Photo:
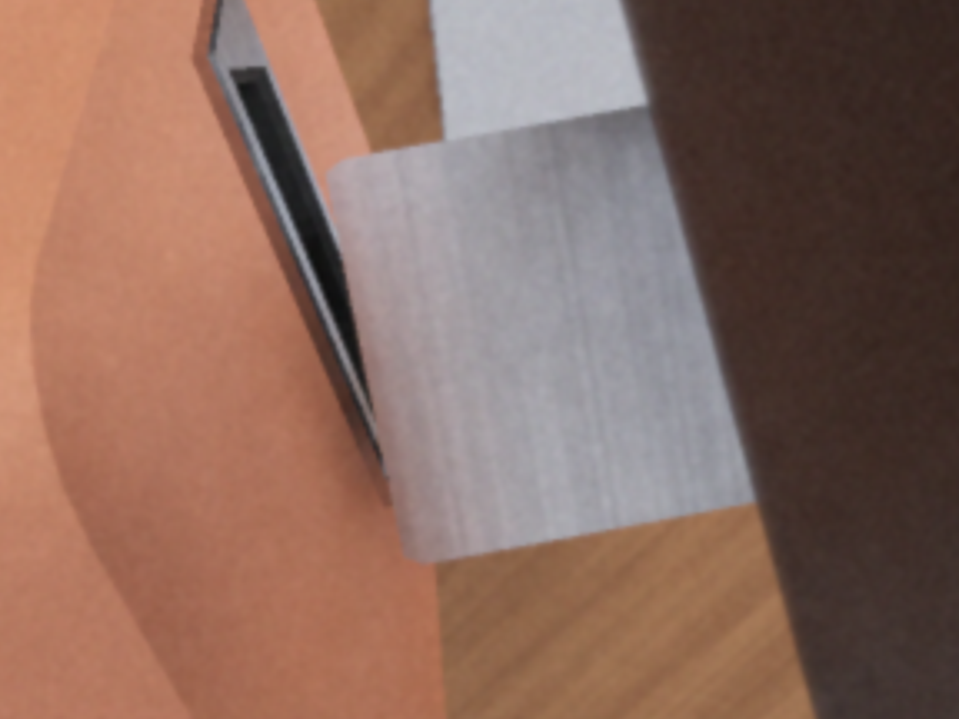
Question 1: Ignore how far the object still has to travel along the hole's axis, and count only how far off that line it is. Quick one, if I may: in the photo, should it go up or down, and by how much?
Up, 10.3 mm
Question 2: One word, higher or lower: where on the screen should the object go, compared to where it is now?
higher
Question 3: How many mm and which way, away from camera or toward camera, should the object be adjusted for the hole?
4.4 mm away from the camera.
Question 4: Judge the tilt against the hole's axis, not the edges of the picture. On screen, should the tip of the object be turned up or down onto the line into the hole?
down
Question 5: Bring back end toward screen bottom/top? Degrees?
Toward screen top, 5°
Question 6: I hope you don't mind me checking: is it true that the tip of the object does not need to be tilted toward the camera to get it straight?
Yes
